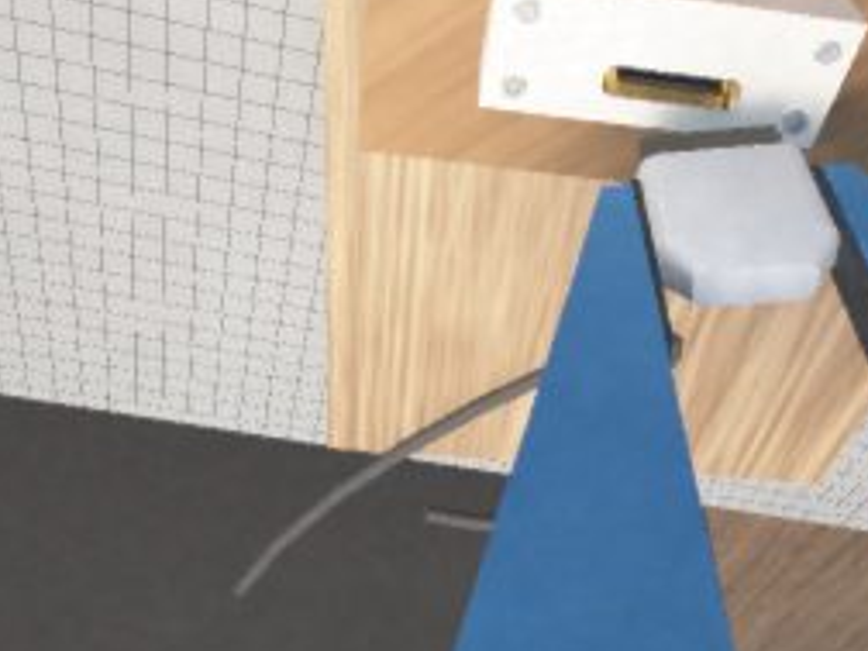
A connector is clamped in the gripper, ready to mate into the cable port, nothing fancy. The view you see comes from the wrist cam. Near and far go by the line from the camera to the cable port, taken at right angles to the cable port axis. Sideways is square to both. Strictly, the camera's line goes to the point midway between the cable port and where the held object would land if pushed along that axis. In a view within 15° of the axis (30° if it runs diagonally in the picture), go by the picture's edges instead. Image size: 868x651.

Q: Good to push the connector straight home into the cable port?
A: No. Roll the connector 14.7° clockwise, as seen from its rear end. Shift the connector 3 mm to the left and 6 mm toward the viewer. Then slide it straight in.
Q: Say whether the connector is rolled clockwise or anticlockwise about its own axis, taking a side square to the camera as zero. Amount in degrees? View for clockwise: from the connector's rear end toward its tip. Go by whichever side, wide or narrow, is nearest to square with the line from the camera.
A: 17.2° clockwise
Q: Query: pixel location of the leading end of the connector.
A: [707, 141]
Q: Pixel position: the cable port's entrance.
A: [671, 88]
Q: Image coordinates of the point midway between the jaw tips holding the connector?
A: [722, 192]
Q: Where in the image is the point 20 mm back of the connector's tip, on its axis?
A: [731, 214]
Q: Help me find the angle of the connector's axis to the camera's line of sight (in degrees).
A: 36.6
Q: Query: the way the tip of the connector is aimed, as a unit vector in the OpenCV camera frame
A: [0.01, -0.66, 0.75]
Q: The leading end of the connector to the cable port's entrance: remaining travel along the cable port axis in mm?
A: 10 mm
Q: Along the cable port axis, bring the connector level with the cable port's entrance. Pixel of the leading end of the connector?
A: [697, 109]
